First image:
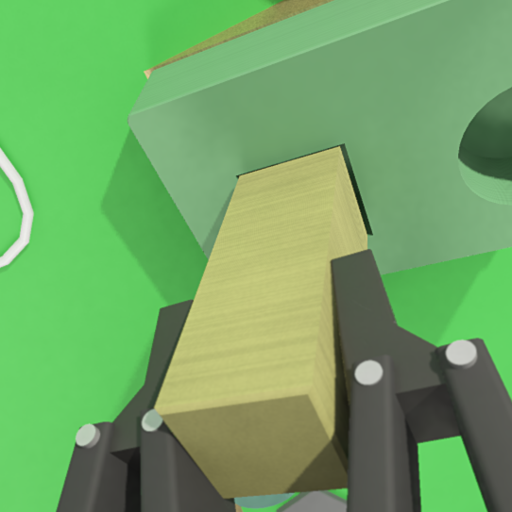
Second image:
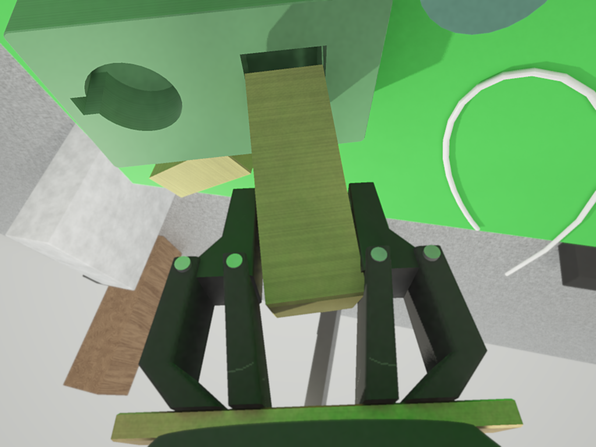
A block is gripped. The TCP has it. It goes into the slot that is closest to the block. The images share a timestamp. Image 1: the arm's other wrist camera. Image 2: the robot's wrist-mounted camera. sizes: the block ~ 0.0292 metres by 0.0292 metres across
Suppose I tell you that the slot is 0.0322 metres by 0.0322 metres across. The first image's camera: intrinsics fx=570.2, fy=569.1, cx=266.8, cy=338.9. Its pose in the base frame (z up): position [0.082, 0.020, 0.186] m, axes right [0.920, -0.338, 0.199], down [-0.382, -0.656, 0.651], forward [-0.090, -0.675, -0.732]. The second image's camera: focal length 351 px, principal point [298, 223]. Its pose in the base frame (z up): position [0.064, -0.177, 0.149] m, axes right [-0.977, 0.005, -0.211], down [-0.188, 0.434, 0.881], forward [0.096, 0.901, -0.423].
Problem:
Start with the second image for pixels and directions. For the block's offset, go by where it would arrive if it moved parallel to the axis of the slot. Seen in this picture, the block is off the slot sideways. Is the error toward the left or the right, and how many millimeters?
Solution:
Toward the left, 0.7 mm
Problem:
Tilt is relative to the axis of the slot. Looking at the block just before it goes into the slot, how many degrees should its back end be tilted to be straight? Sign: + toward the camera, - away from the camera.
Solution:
+5°
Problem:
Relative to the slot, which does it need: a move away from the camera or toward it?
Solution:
toward
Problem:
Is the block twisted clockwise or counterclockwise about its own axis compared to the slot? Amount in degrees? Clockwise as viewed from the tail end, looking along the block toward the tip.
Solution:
0 degrees
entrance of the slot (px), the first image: [306, 206]
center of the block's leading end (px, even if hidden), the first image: [305, 205]
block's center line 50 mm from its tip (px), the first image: [284, 319]
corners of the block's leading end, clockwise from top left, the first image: [244, 176], [337, 149], [363, 232], [277, 253]
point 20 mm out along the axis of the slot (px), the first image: [302, 249]
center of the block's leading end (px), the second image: [285, 94]
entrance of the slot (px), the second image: [286, 84]
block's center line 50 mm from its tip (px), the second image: [301, 204]
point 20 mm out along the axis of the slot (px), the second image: [291, 122]
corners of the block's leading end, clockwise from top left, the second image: [247, 73], [319, 64], [317, 112], [257, 119]
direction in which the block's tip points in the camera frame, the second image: [-0.12, -0.93, 0.36]
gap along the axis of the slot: 2.9 mm
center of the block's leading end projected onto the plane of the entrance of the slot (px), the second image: [285, 89]
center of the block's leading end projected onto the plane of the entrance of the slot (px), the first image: [305, 199]
